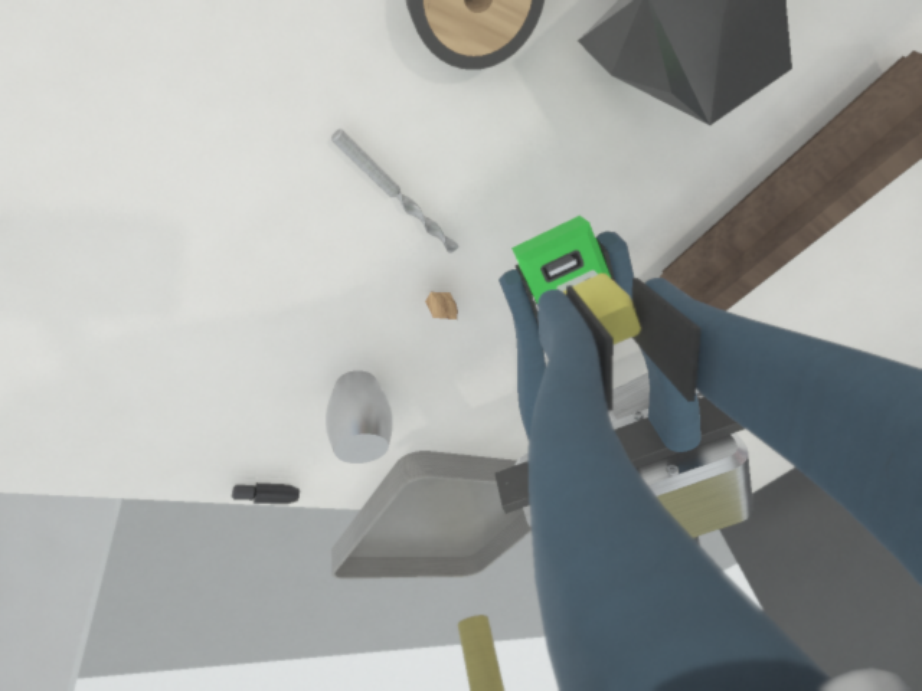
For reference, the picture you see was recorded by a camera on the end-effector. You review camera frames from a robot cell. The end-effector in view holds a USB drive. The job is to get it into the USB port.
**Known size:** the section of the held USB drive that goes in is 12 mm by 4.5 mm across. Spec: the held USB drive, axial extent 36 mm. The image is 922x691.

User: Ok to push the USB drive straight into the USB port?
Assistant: Yes. It's lined up and straight, so push it straight in.

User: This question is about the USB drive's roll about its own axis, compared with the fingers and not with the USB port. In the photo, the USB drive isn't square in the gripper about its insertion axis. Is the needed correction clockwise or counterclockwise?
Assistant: Clockwise
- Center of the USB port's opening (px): x=562, y=266
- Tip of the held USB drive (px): x=577, y=284
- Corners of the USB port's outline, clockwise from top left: x=542, y=268, x=576, y=251, x=582, y=264, x=548, y=280
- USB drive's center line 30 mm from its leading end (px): x=606, y=319
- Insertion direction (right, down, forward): [-0.03, -0.40, 0.92]
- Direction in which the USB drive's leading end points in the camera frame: [-0.04, -0.40, 0.92]
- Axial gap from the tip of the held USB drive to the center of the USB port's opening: 21.0 mm
